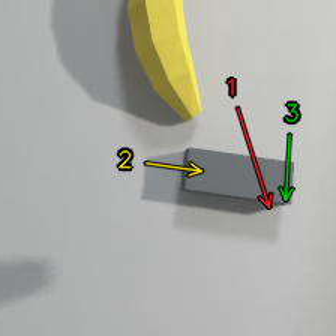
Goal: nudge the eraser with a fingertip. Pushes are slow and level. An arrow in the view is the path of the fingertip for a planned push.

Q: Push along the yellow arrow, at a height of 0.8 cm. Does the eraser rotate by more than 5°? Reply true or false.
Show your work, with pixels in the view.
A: The push goes from [145, 163] to [201, 171].
In the view, it goes mostly right.
The center of mass is at [236, 176].
The push's line passes through the center of mass.
Pushing right, through the center of mass, slides it with almost no turn.
Answer: false
